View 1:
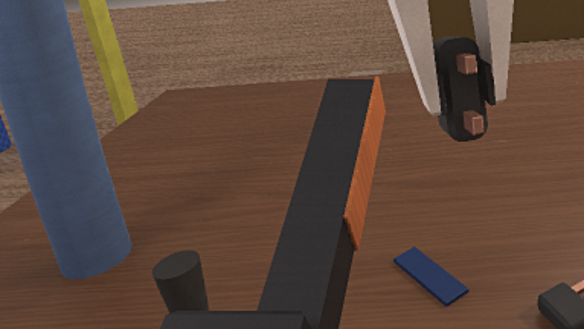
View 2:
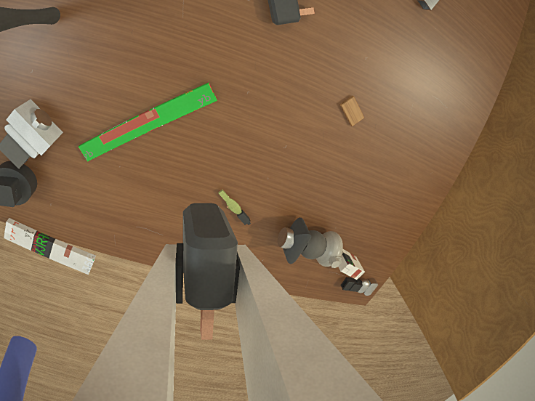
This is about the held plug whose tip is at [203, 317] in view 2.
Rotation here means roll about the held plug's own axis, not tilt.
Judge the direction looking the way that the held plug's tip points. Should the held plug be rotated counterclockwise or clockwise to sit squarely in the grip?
clockwise

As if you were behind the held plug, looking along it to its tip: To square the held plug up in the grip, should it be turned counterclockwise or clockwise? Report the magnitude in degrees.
2° clockwise
